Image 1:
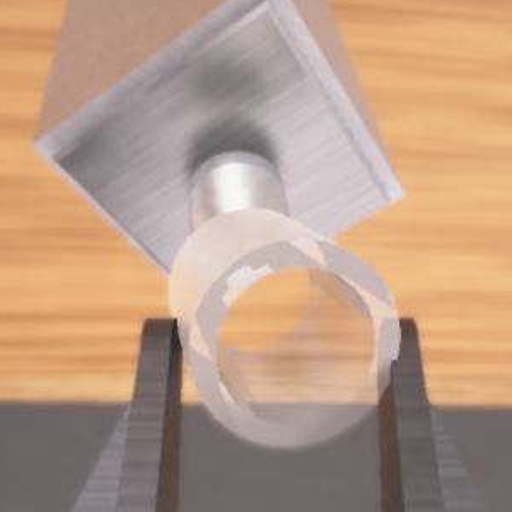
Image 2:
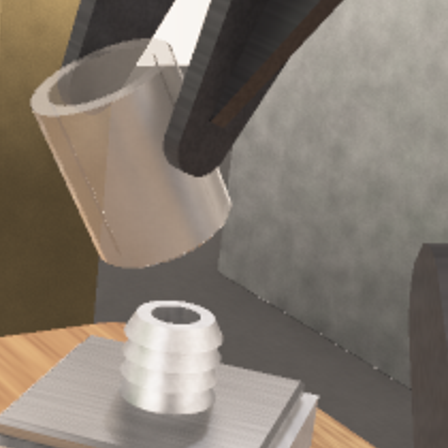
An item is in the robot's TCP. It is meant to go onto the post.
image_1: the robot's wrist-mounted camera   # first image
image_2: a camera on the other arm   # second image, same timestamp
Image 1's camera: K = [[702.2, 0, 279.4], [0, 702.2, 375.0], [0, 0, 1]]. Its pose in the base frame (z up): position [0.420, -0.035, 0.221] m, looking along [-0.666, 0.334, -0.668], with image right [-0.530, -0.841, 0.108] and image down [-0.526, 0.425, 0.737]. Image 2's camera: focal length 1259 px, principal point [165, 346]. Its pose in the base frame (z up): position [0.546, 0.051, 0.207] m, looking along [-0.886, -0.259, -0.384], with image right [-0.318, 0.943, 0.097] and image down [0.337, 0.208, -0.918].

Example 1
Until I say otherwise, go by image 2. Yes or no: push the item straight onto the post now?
No. Tilt the item's back end 25.3° right and 13.3° farther from the camera, pivoting on its leading end. Shift the item 3.2 mm right and 2.8 mm farther from the camera. Then push it straight on.

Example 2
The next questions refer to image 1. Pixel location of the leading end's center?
[250, 290]

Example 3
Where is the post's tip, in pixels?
[242, 246]

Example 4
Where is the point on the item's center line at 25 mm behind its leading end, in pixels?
[293, 343]

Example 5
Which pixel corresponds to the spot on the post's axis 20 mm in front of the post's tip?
[253, 335]

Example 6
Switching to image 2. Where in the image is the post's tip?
[175, 314]

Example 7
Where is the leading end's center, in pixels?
[164, 227]

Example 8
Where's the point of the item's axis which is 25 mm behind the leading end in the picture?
[105, 86]

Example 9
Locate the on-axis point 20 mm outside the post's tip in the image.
[188, 197]

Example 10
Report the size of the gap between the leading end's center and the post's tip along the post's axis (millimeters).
15.6 mm

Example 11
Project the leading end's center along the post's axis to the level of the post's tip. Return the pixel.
[155, 318]

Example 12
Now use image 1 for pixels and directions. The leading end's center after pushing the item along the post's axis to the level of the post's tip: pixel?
[241, 223]
